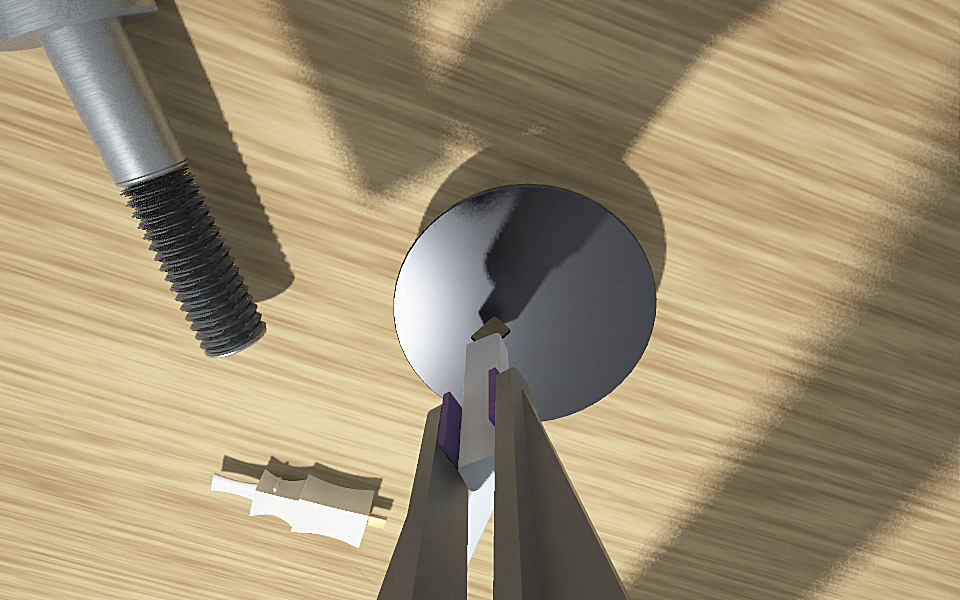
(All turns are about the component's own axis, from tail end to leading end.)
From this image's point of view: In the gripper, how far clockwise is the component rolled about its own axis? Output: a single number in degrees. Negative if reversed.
8
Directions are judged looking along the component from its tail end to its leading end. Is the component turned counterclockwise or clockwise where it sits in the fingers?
clockwise
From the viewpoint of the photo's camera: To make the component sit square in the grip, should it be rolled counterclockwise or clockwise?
counterclockwise
